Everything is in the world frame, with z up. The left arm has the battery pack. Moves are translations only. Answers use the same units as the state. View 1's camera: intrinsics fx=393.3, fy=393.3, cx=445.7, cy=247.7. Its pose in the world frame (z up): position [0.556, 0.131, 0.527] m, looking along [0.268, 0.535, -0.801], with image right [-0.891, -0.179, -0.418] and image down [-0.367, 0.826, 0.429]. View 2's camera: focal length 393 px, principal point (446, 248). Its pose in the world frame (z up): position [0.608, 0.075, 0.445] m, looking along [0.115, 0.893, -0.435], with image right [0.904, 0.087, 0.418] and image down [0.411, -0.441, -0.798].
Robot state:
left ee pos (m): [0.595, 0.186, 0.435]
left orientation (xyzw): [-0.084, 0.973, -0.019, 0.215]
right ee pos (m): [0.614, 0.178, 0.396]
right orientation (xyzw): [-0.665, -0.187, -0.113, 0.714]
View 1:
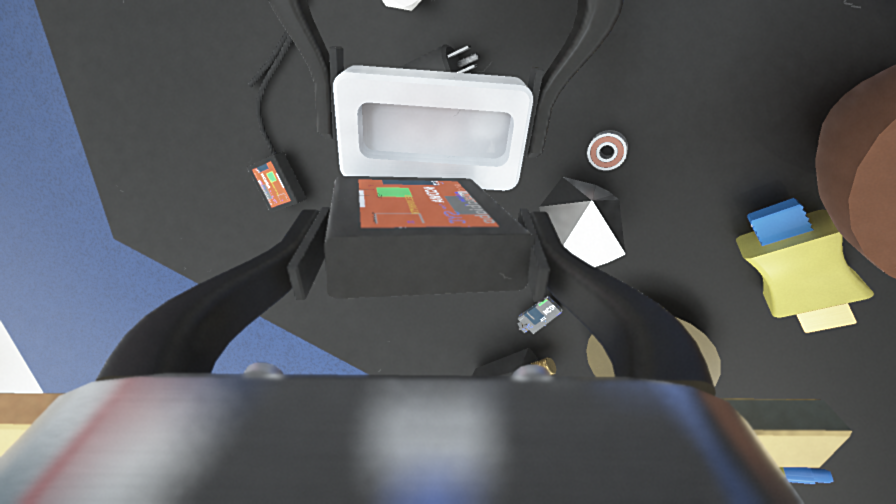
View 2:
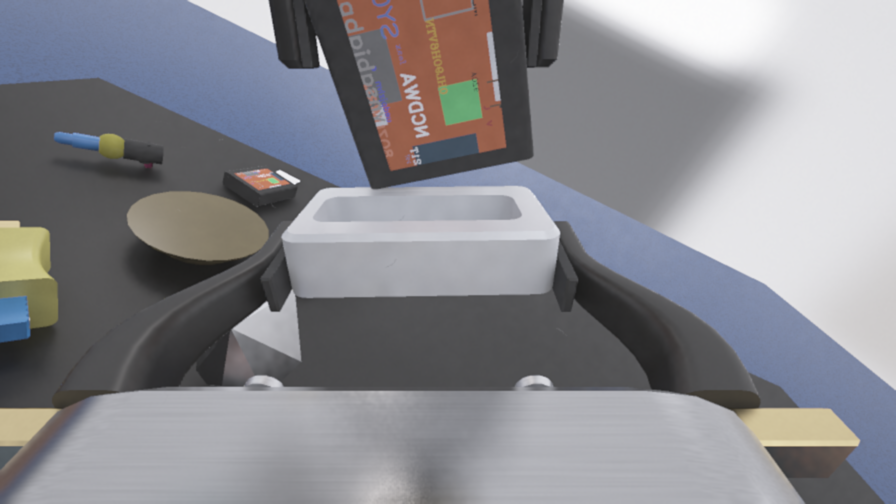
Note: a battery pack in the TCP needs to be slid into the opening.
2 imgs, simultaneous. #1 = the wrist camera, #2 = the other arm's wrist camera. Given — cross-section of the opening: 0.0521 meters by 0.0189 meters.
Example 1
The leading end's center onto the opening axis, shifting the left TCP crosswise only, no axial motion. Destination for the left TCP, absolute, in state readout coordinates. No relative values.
[0.589, 0.164, 0.432]
